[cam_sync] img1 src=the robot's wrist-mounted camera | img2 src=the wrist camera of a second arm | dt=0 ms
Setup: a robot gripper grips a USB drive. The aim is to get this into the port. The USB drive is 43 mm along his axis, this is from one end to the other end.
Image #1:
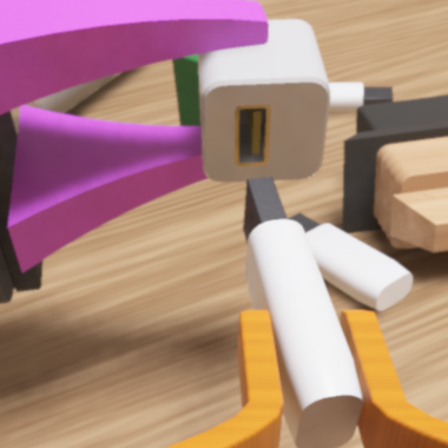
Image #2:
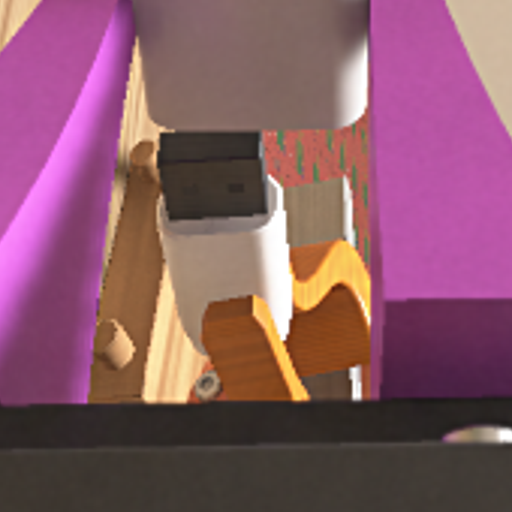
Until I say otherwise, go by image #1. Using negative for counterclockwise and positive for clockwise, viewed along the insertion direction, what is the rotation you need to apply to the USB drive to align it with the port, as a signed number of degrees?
-3°

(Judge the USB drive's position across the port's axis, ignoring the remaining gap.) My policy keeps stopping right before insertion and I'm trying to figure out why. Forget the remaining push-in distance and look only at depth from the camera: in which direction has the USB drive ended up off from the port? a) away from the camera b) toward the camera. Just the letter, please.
a

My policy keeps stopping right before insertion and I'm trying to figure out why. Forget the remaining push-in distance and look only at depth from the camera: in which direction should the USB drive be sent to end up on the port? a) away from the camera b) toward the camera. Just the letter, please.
b

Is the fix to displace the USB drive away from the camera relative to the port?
No

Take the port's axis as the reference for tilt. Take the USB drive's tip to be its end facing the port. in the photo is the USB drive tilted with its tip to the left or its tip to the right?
left

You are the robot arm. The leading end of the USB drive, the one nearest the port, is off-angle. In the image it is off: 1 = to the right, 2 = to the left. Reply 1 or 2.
2

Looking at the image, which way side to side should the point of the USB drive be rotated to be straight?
Right

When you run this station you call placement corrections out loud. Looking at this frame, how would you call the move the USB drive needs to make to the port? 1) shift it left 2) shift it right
2

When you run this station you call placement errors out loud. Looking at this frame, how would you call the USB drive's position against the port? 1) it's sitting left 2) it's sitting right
1

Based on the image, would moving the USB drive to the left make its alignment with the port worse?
Yes
